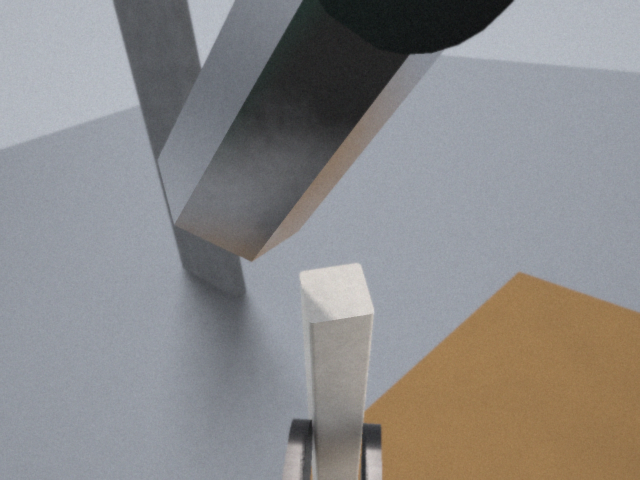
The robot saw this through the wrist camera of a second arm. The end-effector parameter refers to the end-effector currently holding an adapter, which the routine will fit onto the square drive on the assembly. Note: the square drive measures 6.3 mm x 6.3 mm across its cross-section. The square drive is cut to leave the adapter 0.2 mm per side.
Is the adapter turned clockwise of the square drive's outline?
Yes.
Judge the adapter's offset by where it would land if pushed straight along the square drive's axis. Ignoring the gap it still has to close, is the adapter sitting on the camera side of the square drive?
No
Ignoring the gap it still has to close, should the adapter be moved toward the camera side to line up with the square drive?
Yes
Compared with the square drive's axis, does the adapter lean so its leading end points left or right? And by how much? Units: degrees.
Left, 31 degrees
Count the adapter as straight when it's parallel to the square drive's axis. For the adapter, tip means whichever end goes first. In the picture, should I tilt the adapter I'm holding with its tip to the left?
No
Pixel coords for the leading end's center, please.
(229, 199)
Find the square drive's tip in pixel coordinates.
(335, 291)
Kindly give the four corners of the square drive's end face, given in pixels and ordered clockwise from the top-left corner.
(298, 271), (360, 262), (375, 313), (309, 323)
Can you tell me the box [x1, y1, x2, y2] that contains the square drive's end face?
[298, 262, 375, 323]
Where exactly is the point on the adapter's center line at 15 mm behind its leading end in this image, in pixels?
(310, 72)
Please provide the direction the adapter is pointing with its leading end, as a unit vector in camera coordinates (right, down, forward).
[-0.50, 0.59, 0.63]
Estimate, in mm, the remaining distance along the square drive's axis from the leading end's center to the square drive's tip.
9 mm
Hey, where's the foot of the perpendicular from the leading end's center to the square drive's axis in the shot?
(336, 228)
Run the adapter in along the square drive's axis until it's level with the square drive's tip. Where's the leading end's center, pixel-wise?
(240, 262)
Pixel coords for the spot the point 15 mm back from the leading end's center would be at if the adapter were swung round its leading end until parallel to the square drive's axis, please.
(201, 49)
